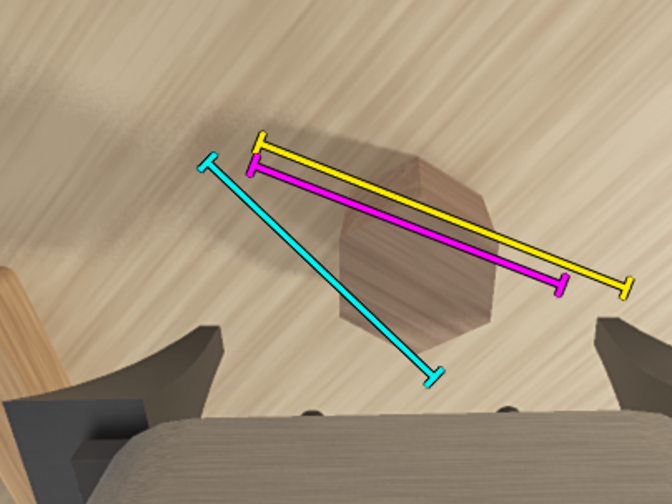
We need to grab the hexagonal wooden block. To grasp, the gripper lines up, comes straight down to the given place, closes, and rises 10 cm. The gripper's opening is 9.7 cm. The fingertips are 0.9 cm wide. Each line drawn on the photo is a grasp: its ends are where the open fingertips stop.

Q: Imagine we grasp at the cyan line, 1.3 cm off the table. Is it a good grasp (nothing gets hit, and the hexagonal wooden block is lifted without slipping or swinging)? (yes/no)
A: no
